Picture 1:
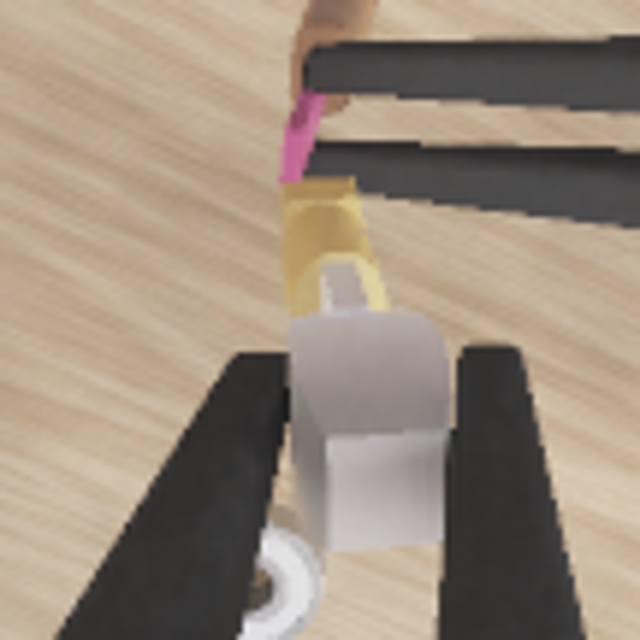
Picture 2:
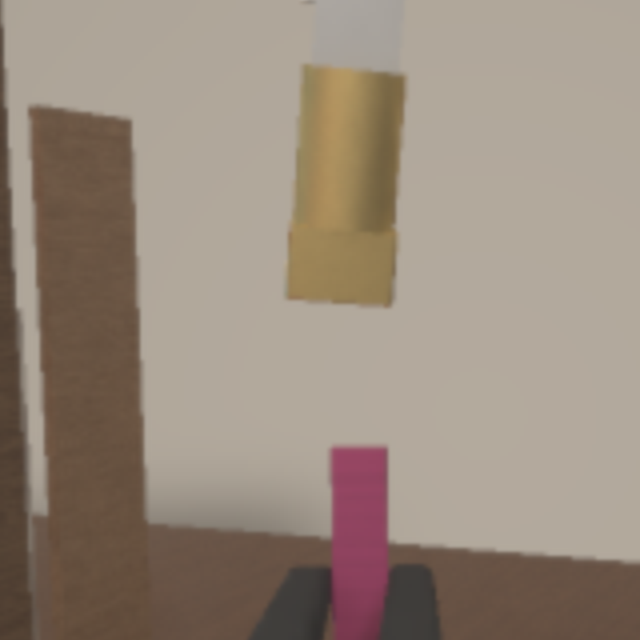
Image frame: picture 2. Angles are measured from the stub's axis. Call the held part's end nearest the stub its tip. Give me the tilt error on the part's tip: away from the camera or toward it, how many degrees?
Away from the camera, 9.5°

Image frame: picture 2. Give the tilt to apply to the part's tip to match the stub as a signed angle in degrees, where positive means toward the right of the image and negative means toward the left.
+5.0°

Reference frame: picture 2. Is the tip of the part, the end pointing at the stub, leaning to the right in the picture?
No

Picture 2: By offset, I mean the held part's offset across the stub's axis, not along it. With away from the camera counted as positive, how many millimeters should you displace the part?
5.6 mm

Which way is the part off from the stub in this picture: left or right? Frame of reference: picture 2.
left
